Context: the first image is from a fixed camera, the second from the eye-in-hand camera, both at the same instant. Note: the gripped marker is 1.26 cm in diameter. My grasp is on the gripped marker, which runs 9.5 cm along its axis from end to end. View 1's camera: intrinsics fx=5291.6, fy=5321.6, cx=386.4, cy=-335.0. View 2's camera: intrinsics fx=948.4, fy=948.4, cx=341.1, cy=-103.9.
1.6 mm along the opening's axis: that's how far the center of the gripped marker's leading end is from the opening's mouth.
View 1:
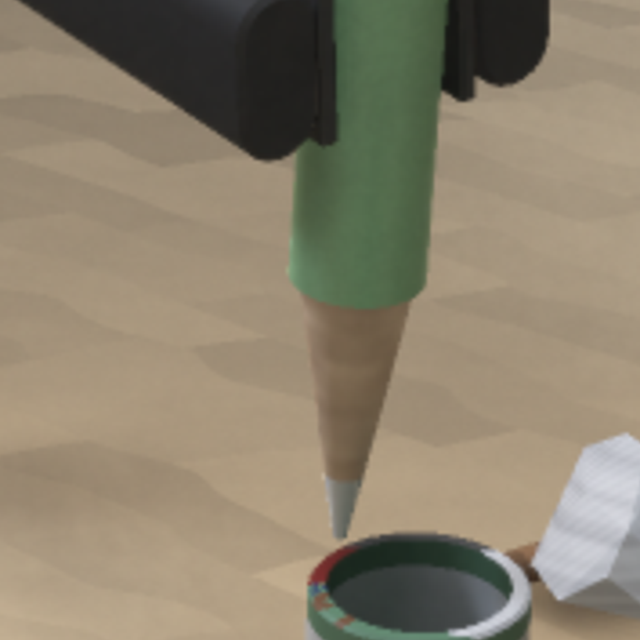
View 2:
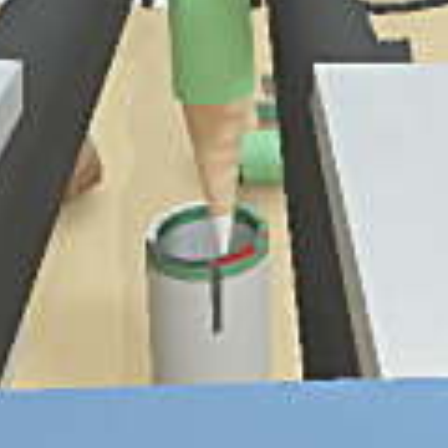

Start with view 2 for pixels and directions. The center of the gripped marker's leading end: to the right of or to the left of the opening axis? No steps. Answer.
right
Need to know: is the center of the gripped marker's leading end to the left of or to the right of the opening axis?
right
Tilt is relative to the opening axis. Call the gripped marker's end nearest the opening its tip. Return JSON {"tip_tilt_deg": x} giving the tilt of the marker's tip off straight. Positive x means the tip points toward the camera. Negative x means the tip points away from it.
{"tip_tilt_deg": 2}
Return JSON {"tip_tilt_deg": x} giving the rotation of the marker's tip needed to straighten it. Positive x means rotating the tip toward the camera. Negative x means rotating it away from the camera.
{"tip_tilt_deg": -2}
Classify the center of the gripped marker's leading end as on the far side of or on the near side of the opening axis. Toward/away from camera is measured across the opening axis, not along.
near side
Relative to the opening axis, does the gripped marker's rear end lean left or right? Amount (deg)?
left, 1°
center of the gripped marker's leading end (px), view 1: (339, 536)
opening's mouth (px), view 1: (419, 585)
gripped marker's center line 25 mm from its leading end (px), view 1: (356, 291)
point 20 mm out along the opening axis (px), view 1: (425, 387)
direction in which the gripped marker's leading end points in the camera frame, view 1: [-0.06, 0.94, 0.35]
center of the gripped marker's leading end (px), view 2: (223, 250)
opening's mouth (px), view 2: (207, 230)
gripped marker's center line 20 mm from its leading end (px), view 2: (216, 130)
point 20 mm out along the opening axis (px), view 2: (203, 118)
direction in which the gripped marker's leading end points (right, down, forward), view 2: [0.03, 0.99, 0.17]
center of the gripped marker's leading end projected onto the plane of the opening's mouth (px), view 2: (223, 260)
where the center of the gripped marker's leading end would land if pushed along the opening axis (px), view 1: (339, 551)
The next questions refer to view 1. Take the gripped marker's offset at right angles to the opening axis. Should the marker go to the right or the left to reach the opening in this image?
The right
